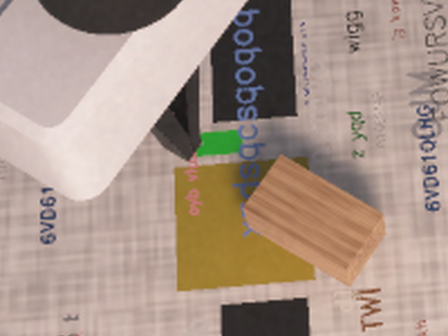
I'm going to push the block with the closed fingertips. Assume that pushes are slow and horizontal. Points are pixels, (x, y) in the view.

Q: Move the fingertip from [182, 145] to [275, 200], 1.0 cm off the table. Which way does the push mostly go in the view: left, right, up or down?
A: right

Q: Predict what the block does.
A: It slides along with almost no turn.
